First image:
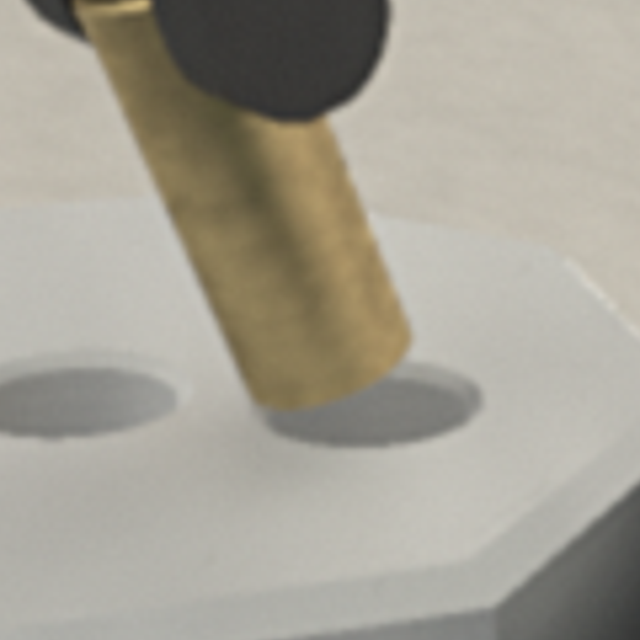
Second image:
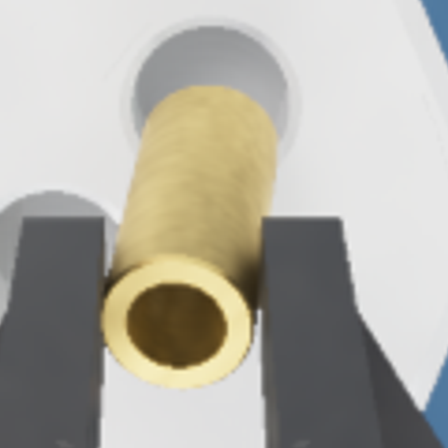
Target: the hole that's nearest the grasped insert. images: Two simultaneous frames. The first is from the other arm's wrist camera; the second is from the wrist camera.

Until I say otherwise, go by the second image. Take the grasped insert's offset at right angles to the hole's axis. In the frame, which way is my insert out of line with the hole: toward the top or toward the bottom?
bottom
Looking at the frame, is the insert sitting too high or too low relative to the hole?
Too low
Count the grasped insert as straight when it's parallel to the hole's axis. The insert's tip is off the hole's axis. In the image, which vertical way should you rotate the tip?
Down
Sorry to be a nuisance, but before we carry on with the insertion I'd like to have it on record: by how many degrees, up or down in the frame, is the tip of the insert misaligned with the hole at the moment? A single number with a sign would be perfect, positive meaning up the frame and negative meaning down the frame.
+17.5°
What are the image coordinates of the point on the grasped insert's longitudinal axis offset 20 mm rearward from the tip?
(180, 303)
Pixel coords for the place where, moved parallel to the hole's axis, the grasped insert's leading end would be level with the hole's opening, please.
(210, 139)
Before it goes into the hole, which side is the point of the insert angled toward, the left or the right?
It's angled toward the right.
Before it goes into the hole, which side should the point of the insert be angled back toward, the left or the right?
It should be angled back toward the left.
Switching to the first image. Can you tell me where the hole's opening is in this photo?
(367, 401)
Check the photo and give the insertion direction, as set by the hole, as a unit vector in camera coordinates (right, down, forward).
[-0.04, 0.90, 0.44]
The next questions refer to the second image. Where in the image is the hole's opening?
(210, 106)
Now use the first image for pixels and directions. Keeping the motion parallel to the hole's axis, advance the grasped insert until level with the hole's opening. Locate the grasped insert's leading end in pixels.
(332, 411)
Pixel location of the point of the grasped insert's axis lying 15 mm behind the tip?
(223, 106)
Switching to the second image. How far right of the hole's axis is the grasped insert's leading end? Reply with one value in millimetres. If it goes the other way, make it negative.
0.0
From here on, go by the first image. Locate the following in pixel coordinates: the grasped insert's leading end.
(329, 361)
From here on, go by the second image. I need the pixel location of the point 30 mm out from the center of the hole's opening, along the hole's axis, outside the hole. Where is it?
(212, 194)
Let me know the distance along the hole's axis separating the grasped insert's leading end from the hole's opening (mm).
2.9 mm
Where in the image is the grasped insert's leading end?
(210, 146)
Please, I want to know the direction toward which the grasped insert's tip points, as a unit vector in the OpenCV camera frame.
[0.10, -0.47, 0.88]
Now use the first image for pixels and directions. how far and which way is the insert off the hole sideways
1.9 mm left
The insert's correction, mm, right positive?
1.9 mm
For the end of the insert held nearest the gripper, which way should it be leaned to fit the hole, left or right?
right
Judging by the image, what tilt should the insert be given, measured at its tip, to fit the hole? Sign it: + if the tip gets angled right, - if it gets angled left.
-17.5°
